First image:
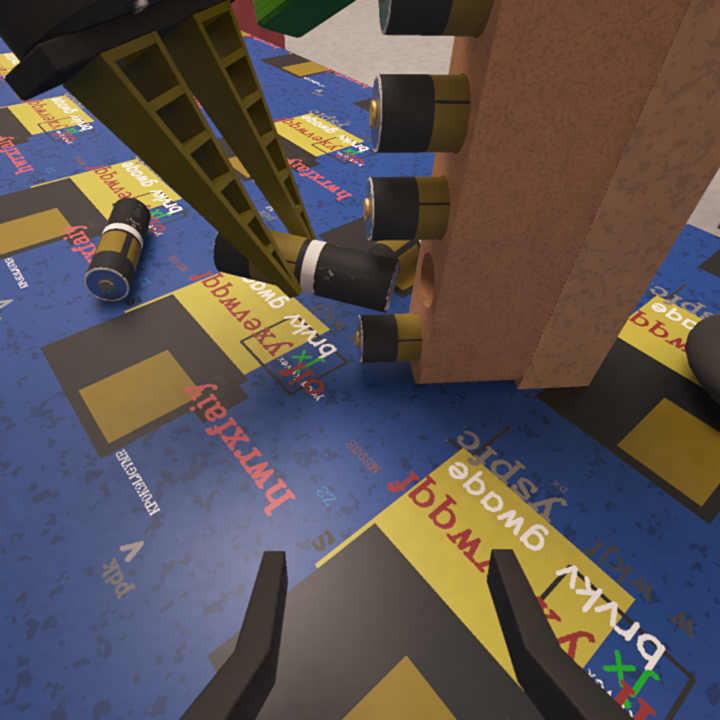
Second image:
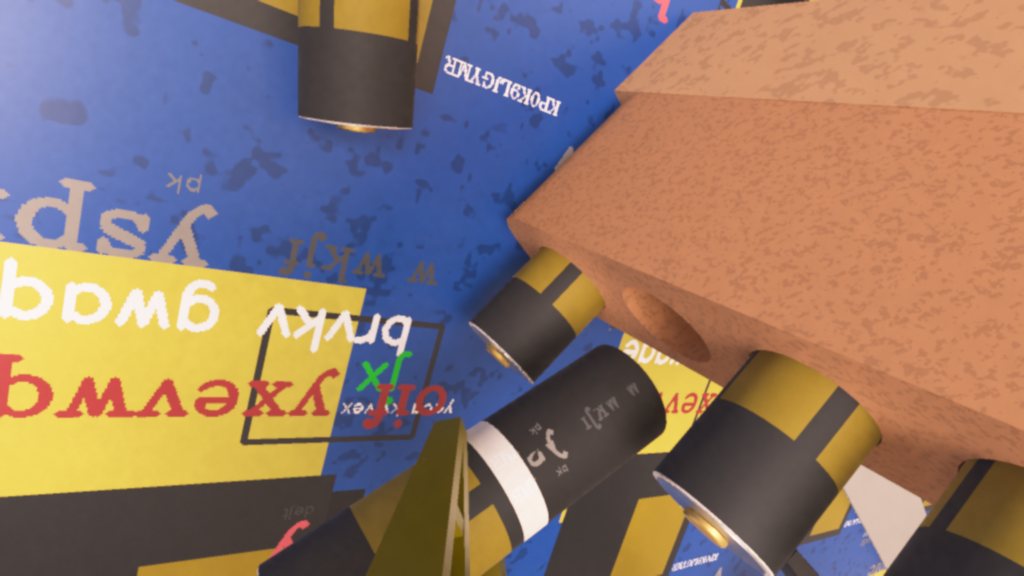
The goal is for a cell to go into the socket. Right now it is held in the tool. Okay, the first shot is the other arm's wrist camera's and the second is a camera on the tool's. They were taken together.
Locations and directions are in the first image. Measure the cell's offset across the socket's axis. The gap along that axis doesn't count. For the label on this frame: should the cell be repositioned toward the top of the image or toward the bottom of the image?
Top

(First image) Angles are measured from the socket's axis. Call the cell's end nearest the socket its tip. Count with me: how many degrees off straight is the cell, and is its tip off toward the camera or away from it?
15.8 degrees, toward the camera.

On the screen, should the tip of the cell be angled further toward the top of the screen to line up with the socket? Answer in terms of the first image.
Yes

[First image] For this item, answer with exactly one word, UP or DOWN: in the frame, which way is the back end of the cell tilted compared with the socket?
UP

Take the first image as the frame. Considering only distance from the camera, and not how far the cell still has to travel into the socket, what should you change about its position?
Move it farther from the camera
